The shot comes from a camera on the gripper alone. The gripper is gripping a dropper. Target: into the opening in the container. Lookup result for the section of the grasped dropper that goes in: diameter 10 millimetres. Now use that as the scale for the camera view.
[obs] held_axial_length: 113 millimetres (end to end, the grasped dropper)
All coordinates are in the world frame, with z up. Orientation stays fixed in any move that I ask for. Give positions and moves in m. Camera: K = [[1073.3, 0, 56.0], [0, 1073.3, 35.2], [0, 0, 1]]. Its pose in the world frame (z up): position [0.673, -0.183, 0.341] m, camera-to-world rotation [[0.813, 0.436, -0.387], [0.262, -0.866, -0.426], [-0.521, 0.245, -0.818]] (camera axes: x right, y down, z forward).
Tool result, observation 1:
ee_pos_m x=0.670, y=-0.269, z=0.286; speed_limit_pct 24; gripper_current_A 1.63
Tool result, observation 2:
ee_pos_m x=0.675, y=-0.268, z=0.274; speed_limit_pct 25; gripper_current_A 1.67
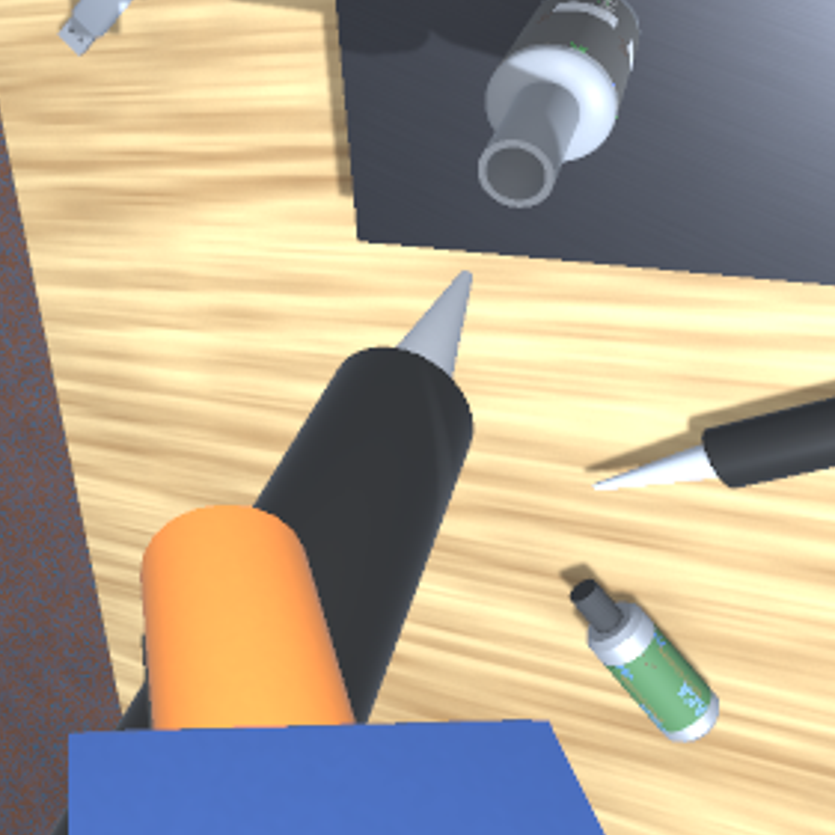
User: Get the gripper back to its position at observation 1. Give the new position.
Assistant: x=0.670, y=-0.269, z=0.286

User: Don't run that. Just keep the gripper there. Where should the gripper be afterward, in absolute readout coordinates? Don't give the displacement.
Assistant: x=0.675, y=-0.268, z=0.274
